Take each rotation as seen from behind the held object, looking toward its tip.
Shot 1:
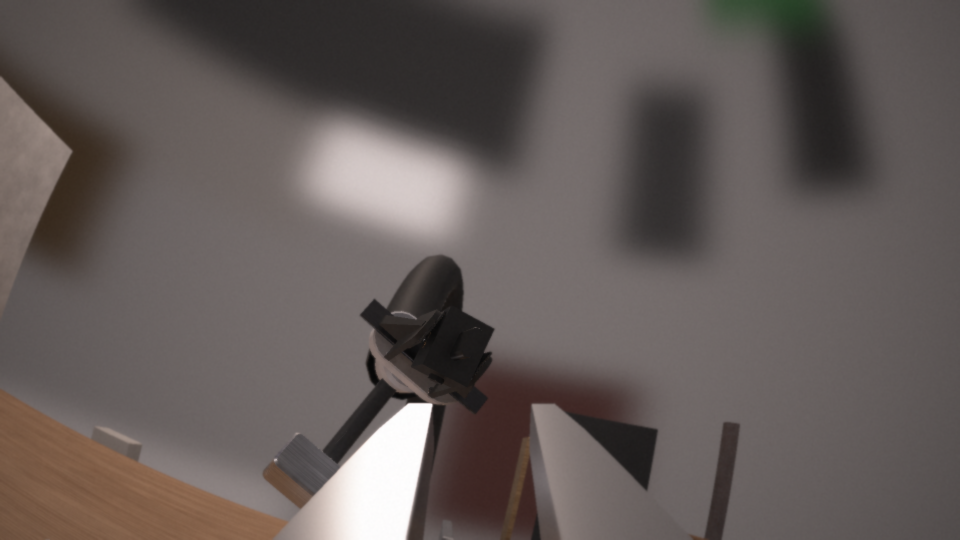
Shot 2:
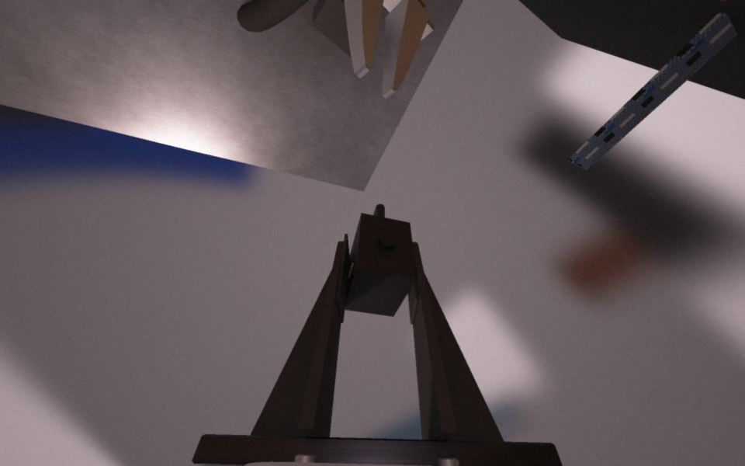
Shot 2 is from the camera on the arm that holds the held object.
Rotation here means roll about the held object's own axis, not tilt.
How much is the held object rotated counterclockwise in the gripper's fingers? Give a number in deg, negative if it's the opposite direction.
-13
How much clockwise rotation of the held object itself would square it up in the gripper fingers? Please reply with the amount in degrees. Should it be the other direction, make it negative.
-13
